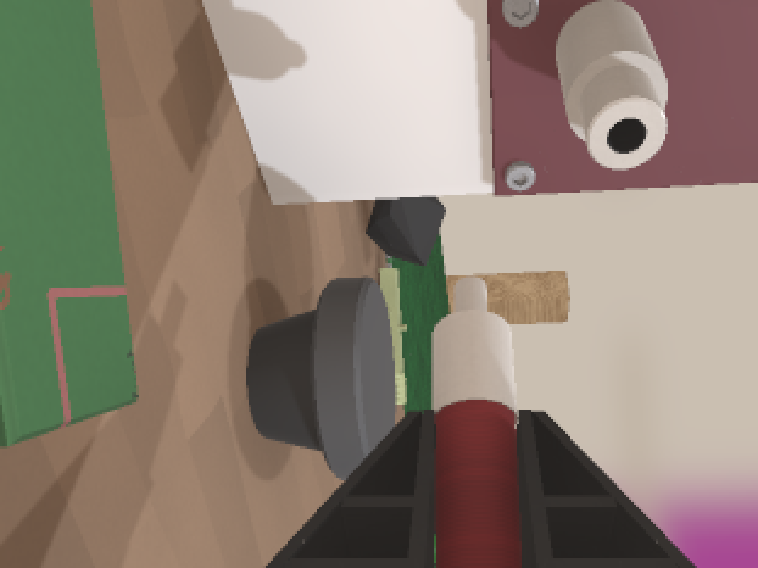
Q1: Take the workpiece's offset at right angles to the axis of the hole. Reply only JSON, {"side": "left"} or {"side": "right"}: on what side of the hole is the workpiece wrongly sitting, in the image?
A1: {"side": "left"}
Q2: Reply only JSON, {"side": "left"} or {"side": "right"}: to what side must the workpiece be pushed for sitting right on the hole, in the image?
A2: {"side": "right"}
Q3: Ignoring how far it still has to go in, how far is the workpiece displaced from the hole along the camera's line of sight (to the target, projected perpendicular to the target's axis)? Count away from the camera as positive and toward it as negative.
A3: +10 mm
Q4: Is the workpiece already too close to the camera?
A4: No
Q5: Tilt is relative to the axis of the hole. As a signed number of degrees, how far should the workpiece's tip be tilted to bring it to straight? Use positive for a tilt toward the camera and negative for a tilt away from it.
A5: -6°
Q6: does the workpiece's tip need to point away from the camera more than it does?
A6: yes
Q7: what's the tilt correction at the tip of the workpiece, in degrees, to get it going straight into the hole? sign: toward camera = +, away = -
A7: -6°
